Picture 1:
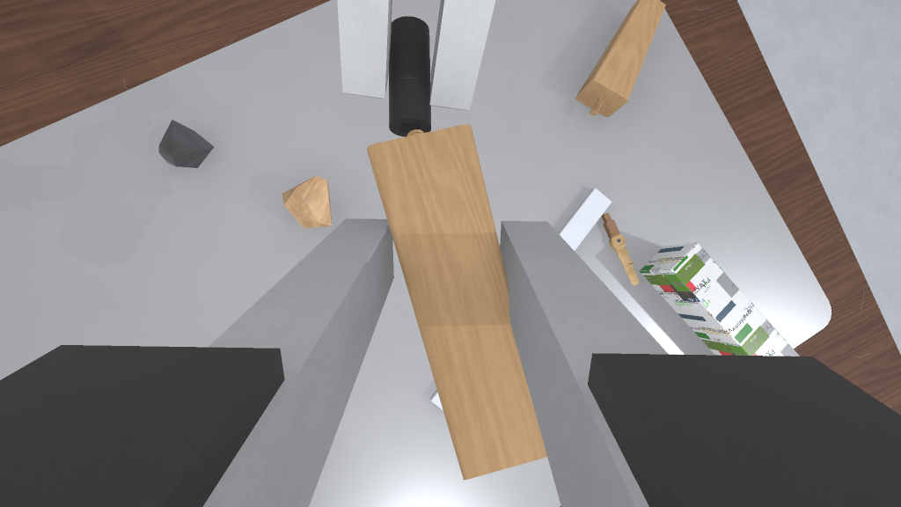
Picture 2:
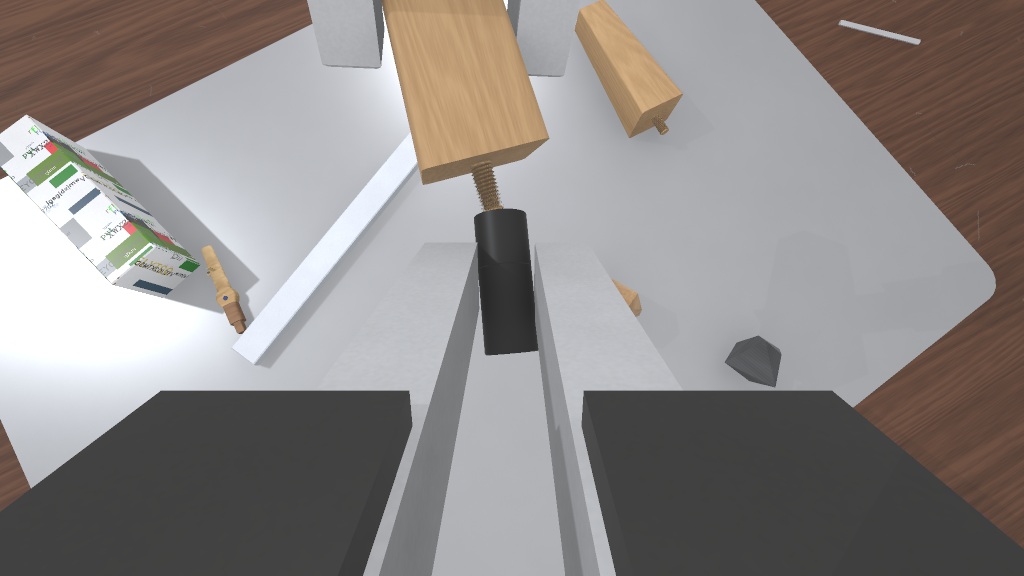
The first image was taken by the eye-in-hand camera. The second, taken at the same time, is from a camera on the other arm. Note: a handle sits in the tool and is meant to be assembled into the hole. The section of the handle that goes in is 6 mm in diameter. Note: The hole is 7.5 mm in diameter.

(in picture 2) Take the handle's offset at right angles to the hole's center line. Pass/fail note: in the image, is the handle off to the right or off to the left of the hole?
Off to the left
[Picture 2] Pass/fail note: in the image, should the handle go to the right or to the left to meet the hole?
To the right
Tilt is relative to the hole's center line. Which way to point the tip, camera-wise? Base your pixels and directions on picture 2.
Toward the camera.
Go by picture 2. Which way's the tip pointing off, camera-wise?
Away from the camera.
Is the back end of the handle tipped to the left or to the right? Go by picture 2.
left
